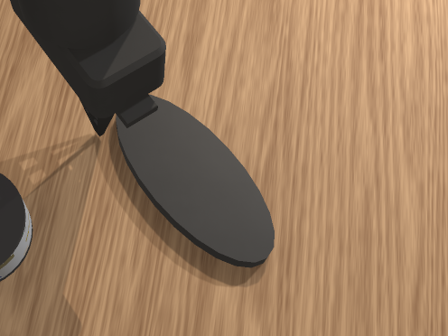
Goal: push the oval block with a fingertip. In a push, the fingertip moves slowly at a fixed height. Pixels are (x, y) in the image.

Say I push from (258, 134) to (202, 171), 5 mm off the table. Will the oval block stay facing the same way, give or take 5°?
Yes

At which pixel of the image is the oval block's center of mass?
(191, 176)

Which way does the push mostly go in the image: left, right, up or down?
left
